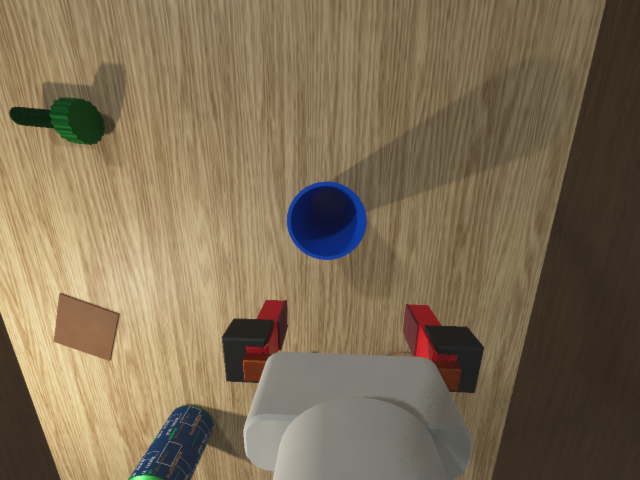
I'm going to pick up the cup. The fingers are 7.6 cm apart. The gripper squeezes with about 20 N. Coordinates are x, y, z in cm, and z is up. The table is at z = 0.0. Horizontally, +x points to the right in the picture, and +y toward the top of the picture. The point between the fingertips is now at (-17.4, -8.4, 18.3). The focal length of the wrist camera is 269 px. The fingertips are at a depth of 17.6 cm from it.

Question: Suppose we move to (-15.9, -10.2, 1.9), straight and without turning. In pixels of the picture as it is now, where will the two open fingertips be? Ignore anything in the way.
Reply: (321, 257) and (382, 259)

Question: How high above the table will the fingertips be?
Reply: 1.9 cm

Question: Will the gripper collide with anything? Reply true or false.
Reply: false
